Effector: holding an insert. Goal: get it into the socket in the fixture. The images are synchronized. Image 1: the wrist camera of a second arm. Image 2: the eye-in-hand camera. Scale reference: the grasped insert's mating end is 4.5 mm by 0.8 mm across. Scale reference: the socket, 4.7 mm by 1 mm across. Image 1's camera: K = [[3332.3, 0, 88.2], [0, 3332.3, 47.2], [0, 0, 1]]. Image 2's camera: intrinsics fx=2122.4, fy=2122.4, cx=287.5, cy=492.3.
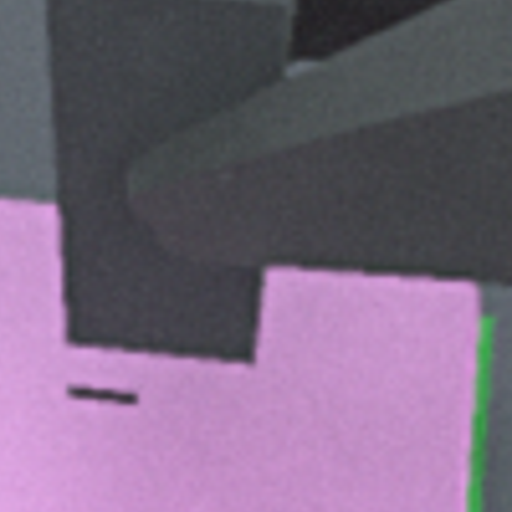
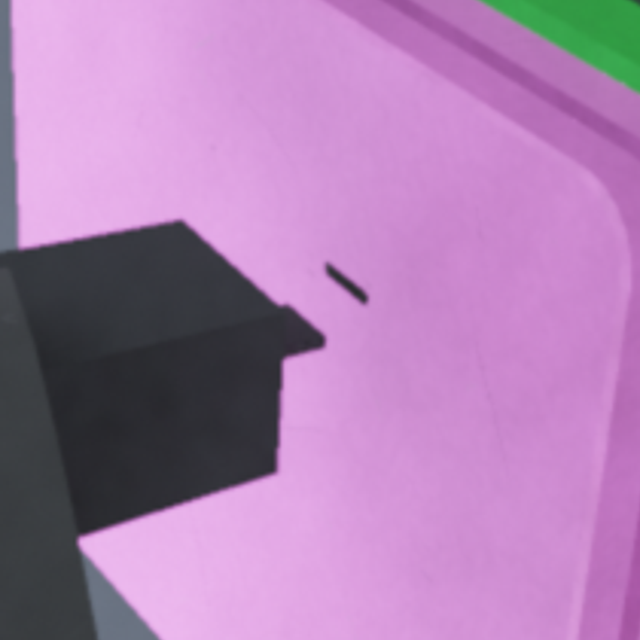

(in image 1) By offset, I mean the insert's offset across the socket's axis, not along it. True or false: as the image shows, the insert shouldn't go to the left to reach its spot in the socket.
False
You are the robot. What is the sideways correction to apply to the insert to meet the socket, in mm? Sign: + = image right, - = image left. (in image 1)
-4.1 mm
